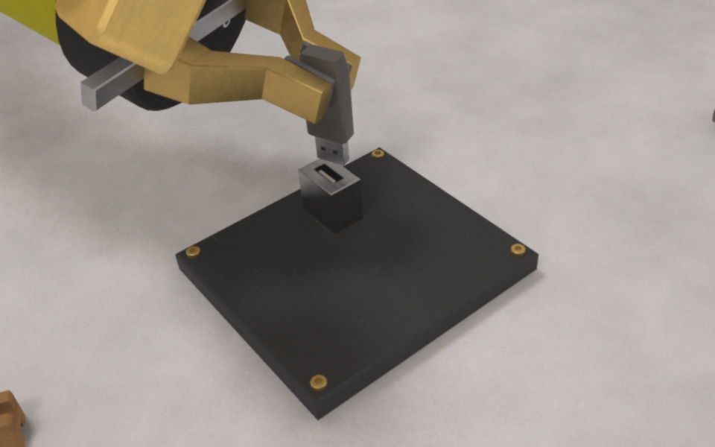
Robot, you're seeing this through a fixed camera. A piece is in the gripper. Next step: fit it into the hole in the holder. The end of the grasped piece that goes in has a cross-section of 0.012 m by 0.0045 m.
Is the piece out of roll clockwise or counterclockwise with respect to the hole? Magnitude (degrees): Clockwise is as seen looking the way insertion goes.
Counterclockwise, 23°

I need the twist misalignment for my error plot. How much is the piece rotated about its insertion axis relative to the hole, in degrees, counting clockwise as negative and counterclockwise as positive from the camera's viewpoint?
23°

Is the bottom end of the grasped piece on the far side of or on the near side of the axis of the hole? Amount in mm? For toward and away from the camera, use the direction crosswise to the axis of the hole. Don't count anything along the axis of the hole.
Far side, 1 mm

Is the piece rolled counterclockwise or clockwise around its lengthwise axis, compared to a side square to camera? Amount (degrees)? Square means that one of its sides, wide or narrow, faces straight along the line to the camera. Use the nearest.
Clockwise, 33°

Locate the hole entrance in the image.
(328, 173)

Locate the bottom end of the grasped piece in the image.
(333, 158)

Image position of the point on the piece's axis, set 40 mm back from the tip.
(324, 69)

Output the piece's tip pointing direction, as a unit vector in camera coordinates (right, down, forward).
[0.06, 0.72, 0.69]

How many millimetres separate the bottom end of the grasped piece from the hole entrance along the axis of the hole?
6 mm

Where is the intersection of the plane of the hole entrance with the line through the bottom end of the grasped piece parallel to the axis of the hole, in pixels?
(334, 171)

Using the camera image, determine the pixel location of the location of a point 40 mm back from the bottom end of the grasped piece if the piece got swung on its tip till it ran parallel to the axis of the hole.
(324, 66)
